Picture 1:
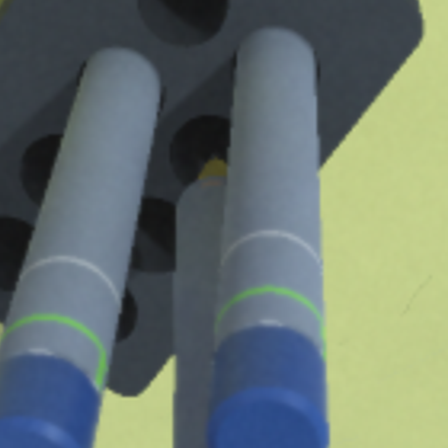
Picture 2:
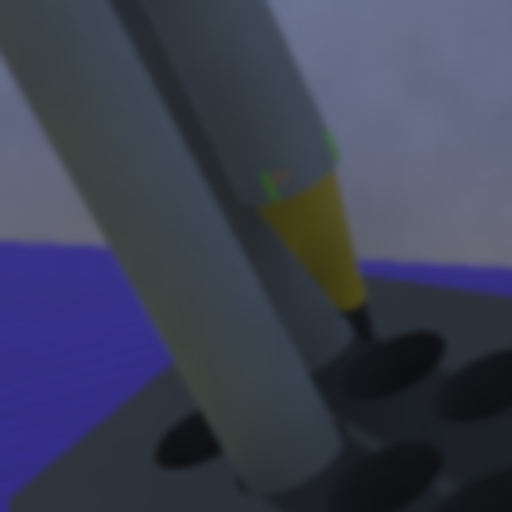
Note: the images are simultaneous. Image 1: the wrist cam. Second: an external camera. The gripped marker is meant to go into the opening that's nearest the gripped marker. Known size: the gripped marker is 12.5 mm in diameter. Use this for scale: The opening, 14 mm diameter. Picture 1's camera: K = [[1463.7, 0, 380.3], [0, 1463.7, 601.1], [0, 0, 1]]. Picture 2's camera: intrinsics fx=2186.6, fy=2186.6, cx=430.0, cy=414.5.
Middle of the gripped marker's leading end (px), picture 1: (215, 156)
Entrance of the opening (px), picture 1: (212, 156)
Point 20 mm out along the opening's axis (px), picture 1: (206, 208)
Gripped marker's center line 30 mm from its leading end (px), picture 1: (218, 236)
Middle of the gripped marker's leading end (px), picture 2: (370, 342)
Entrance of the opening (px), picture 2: (392, 365)
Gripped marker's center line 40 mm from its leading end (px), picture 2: (225, 42)
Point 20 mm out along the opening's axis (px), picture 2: (321, 226)
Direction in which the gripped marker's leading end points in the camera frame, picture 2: [0.39, 0.81, 0.43]
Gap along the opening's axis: 0.0034 m
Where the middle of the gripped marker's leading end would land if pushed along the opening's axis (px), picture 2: (382, 365)
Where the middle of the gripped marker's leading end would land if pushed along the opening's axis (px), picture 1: (216, 148)
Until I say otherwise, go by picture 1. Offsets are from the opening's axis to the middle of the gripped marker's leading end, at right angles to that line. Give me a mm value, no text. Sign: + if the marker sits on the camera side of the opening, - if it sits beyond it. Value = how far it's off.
1.6
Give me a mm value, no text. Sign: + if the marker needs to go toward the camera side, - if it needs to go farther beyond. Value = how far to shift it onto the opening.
-1.6
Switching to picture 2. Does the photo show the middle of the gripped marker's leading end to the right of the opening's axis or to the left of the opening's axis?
Left
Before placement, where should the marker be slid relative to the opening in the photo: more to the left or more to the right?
It should be slid more to the right.
